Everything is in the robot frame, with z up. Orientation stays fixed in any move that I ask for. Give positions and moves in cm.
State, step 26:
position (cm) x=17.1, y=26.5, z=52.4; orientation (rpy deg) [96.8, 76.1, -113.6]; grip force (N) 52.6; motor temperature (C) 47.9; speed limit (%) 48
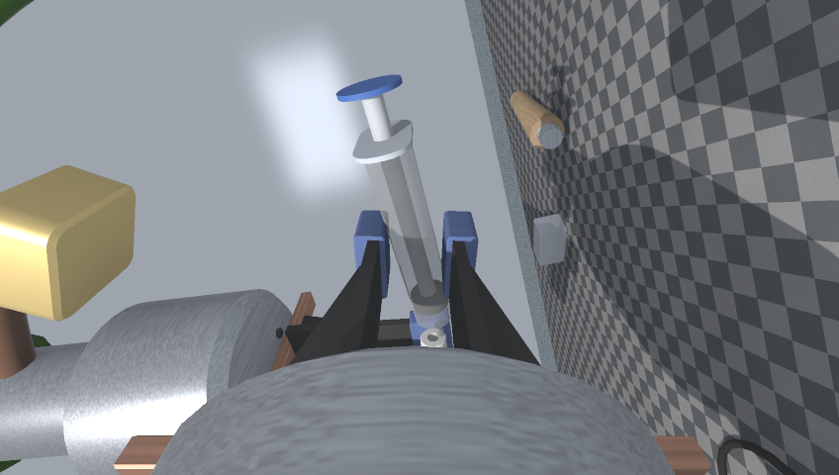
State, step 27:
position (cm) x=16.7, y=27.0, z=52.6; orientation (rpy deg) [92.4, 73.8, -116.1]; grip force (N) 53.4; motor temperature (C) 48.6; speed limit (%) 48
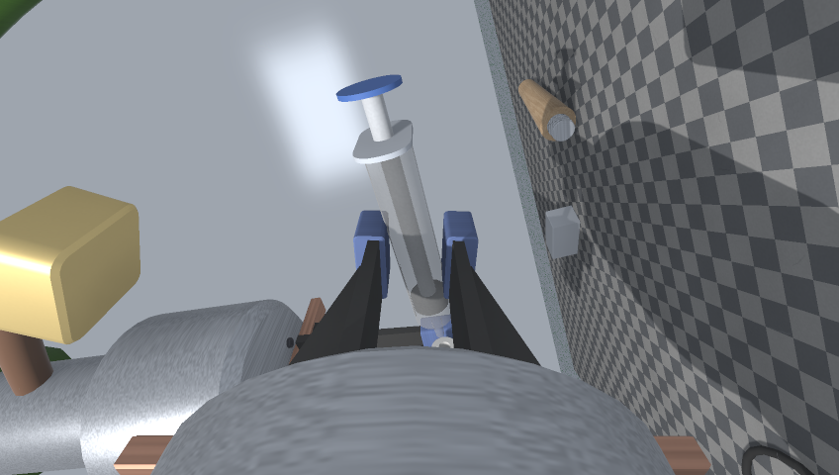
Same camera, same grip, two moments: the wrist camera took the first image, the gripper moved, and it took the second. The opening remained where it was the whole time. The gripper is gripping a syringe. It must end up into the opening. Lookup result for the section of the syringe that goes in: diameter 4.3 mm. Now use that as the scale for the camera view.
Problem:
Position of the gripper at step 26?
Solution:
x=17.1, y=26.5, z=52.4
